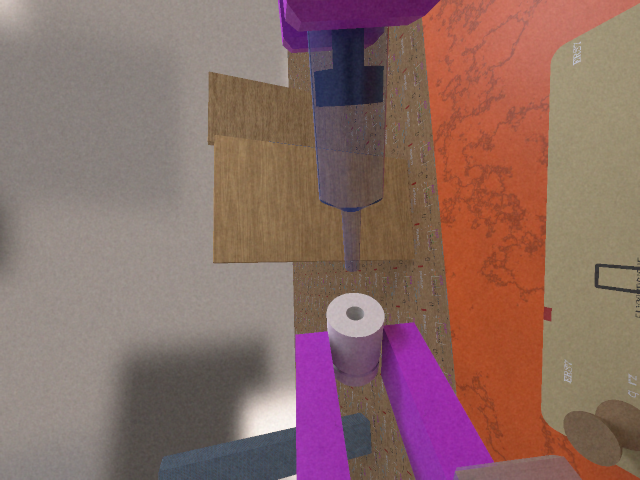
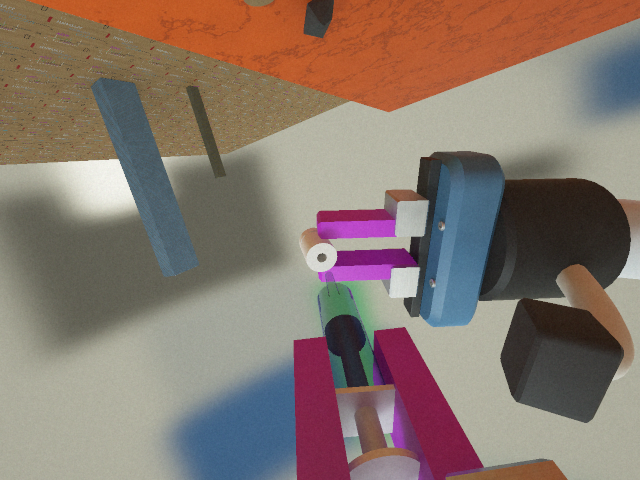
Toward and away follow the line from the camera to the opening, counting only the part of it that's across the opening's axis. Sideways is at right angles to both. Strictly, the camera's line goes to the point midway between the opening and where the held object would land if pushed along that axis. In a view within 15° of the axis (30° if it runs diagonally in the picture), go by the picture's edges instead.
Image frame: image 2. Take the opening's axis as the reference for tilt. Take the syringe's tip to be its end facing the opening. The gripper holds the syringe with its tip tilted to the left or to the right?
The tip is tilted to the right.
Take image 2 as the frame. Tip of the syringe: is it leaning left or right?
Right.
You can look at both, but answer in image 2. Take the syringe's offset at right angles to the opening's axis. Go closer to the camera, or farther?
Closer.
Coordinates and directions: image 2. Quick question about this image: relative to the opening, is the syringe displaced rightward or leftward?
It's displaced leftward.
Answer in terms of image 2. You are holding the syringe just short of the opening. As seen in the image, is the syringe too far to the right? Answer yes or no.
No
